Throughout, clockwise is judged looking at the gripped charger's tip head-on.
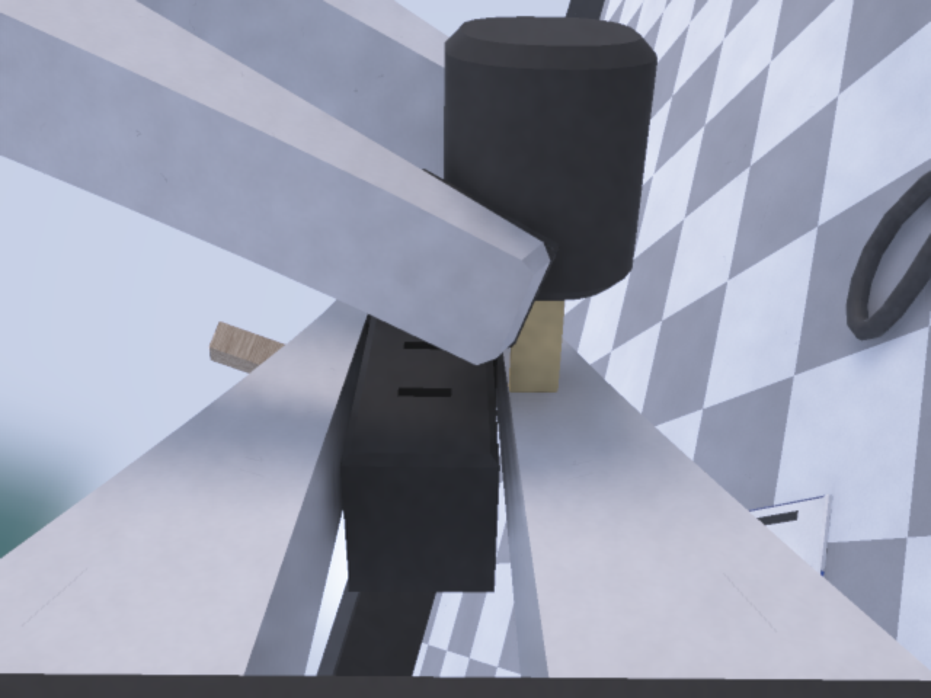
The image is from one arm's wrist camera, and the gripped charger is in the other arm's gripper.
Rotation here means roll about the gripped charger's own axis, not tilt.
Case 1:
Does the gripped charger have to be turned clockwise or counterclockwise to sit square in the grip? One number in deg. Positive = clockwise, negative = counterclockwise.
-29

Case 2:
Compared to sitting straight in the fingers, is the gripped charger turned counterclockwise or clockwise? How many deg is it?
clockwise, 29°
